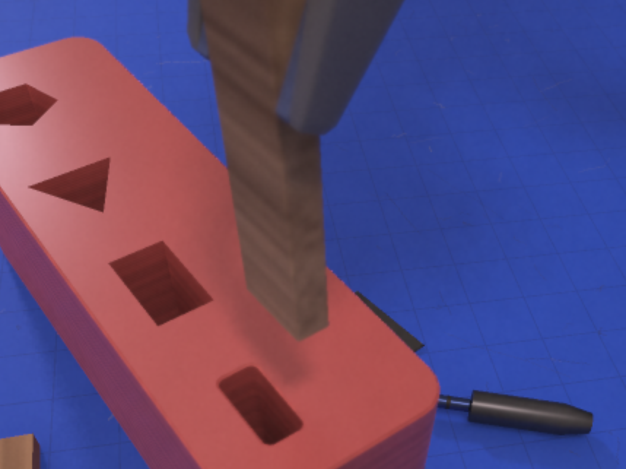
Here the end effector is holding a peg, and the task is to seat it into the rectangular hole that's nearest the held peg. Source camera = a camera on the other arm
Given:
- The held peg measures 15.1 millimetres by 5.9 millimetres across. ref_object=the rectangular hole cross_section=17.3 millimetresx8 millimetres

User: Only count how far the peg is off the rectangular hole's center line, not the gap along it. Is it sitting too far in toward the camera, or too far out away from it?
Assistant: Too far out away from it
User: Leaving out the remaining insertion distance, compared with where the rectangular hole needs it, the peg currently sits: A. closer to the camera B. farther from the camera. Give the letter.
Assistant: B
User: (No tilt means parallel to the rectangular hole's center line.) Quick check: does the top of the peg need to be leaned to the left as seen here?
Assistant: No.
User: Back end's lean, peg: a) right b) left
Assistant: b
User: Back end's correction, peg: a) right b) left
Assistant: a
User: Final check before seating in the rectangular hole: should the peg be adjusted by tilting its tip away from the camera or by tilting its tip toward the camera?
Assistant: It should be adjusted by tilting its tip 2° away from the camera.
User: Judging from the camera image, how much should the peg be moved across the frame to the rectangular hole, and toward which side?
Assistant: 5.8 mm toward the left
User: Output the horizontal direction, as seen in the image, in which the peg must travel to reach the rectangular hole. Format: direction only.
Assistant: left
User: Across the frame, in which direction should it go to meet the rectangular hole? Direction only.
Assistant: left
